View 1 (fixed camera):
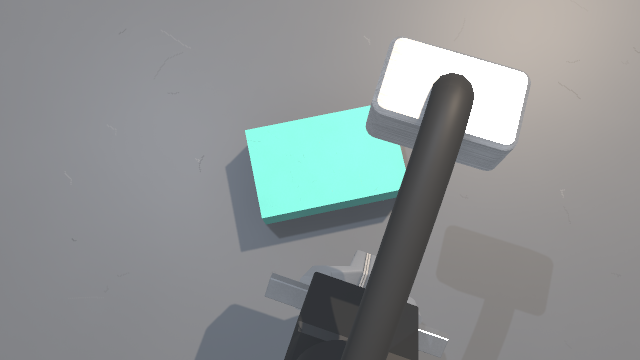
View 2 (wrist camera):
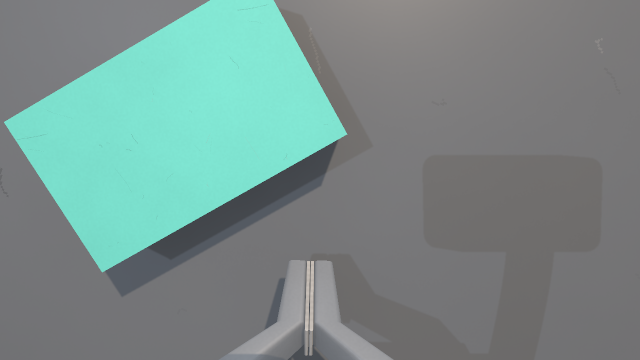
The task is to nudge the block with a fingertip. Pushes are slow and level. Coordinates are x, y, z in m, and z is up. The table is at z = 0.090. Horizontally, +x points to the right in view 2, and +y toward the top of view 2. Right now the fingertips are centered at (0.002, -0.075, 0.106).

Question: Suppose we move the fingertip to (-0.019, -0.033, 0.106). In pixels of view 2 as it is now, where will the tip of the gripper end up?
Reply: (241, 145)

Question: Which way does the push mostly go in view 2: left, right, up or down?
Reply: up

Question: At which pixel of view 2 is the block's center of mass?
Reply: (192, 128)

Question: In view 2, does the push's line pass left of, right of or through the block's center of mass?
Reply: Right of it

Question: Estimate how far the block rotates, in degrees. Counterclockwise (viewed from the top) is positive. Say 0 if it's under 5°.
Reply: 13
